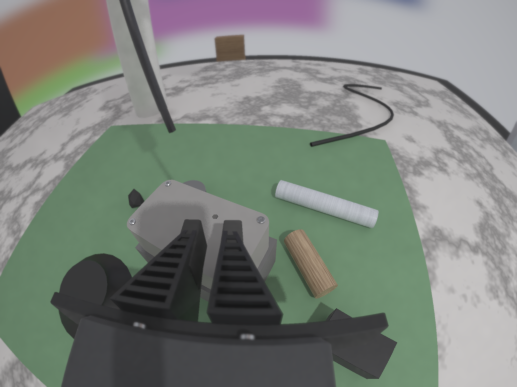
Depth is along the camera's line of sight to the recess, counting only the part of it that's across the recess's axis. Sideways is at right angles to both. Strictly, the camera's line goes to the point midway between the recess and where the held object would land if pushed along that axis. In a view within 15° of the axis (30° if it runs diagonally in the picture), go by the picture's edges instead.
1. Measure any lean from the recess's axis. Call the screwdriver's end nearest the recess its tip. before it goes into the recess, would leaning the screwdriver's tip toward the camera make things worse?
yes
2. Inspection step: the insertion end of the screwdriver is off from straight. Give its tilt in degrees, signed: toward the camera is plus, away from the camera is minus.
8°
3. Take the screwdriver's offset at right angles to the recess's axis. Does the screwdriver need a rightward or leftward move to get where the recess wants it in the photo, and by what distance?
Rightward, 9 mm
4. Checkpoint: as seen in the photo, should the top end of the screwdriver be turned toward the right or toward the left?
right
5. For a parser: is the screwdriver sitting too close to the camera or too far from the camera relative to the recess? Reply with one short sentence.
It is too close to the camera.
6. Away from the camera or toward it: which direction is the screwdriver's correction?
Away from the camera.
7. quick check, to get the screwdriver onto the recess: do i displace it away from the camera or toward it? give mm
away from the camera, 7 mm
